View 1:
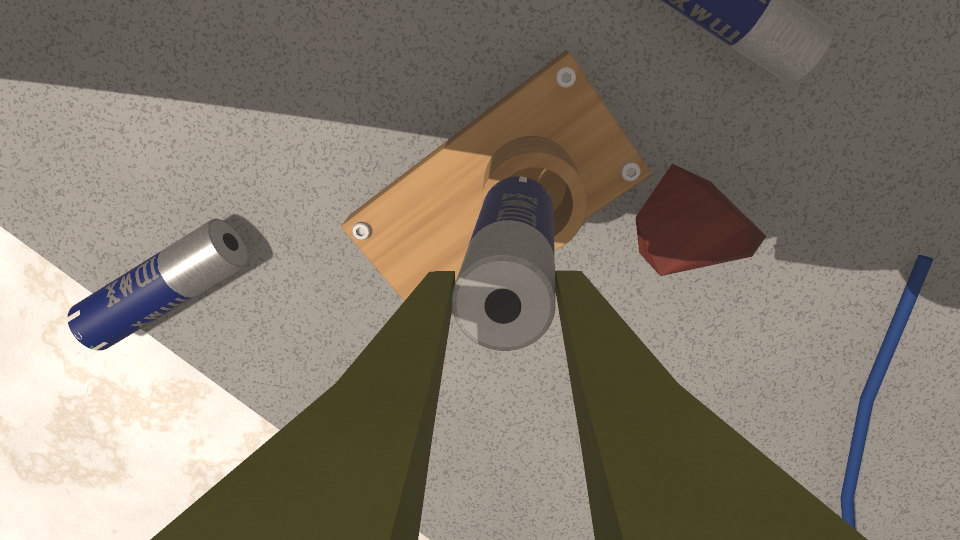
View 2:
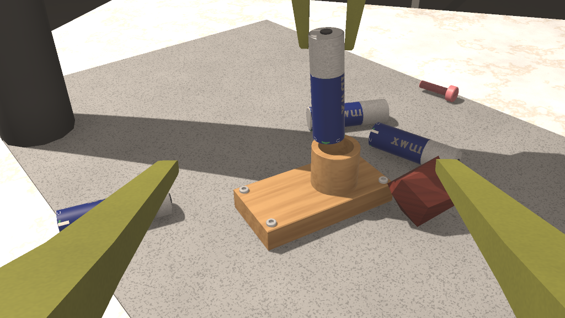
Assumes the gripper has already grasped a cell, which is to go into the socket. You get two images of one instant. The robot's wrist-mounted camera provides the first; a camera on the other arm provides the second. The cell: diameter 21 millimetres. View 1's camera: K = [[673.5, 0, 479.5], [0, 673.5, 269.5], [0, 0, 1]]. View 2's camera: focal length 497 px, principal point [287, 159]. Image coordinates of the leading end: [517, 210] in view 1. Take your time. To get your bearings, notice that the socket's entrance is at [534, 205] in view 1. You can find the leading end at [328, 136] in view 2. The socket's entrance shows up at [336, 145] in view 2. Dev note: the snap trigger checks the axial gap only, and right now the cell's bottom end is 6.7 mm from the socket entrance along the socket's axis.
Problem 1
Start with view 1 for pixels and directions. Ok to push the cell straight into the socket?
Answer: Not yet. Swing the cell's back end 3.5° to the right, pivoting on its leading end. Shift the cell 5.0 mm to the right. Then guide it straight in.
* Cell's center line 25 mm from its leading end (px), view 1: [513, 236]
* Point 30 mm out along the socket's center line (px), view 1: [538, 235]
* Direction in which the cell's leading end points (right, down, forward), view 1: [0.09, -0.35, 0.93]
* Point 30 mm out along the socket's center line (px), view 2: [338, 105]
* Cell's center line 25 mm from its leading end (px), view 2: [327, 102]
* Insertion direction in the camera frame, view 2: [0.01, 0.83, 0.56]
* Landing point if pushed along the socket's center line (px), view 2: [328, 145]
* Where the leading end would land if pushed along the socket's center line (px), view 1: [517, 204]
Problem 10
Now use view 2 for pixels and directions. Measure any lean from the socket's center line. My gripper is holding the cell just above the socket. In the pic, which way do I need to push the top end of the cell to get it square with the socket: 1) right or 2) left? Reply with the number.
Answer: 1
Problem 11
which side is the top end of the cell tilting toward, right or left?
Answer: left
